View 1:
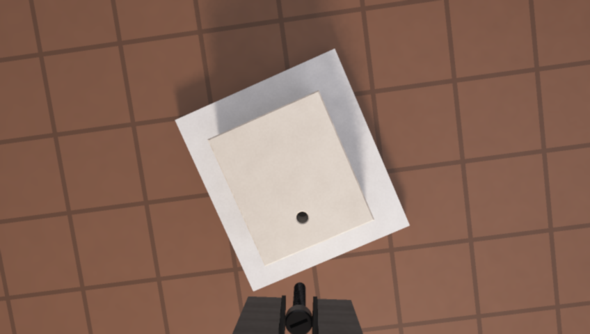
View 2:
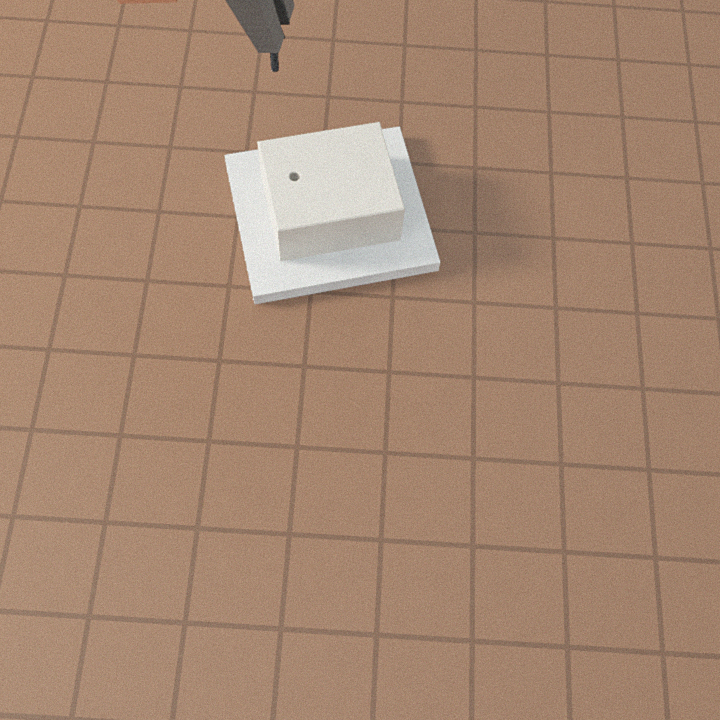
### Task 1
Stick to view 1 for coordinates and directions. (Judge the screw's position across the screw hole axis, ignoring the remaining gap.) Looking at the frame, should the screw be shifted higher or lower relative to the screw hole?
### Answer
Higher
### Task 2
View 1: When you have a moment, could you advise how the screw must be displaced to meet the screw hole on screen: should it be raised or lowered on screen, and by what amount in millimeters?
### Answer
Raised, 5 mm
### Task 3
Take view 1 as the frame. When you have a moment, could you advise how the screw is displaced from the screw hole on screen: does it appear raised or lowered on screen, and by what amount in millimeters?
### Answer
Lowered, 5 mm
